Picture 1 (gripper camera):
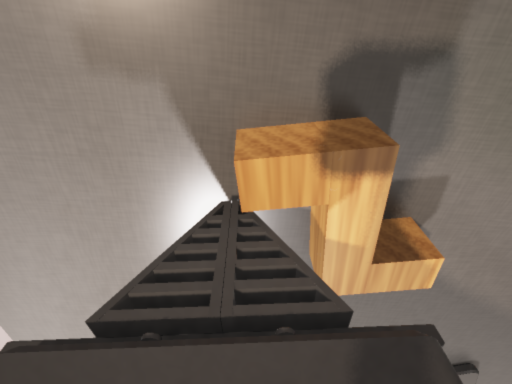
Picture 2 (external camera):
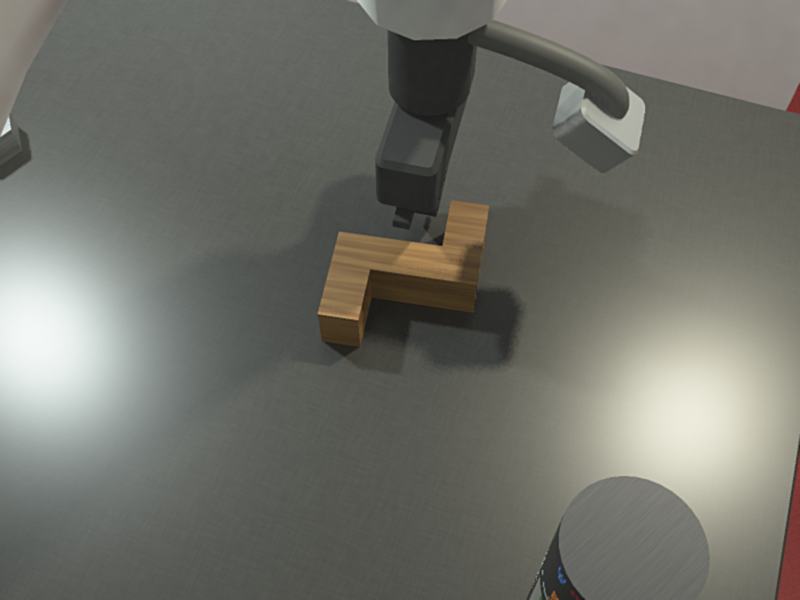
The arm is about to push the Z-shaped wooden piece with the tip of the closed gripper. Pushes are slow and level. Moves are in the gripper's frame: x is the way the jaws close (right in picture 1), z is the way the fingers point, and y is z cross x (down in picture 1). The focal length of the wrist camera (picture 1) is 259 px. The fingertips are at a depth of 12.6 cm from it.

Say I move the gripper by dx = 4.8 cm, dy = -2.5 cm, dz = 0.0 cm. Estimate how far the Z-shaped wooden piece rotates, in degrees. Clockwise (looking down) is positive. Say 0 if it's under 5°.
26

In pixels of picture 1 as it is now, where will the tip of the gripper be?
(338, 165)

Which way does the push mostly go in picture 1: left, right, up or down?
right

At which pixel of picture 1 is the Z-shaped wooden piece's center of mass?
(341, 215)

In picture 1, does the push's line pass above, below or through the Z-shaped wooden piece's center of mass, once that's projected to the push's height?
Above it

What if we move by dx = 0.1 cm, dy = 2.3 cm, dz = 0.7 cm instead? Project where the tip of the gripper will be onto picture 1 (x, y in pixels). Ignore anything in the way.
(238, 238)
